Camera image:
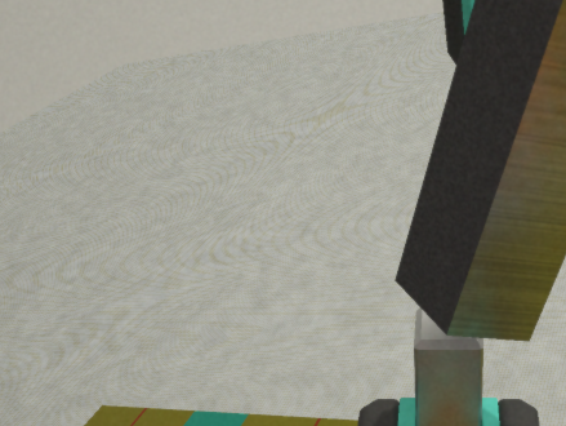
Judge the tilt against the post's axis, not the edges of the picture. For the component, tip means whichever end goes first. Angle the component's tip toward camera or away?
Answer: toward
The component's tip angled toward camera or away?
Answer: away
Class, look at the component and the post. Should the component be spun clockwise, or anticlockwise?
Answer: clockwise
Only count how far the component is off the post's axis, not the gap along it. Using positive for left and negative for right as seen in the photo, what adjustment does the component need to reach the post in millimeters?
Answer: +3 mm
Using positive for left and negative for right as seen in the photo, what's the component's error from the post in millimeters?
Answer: -3 mm
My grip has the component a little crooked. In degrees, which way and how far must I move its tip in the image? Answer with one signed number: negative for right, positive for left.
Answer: -15°
